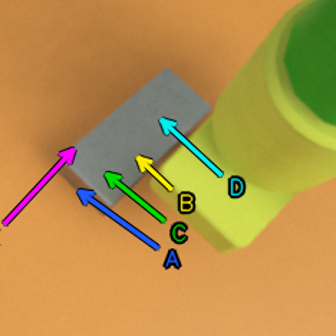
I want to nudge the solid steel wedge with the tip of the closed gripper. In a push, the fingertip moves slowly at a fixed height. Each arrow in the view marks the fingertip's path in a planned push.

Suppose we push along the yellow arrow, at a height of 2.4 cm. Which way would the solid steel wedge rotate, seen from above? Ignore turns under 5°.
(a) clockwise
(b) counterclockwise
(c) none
c
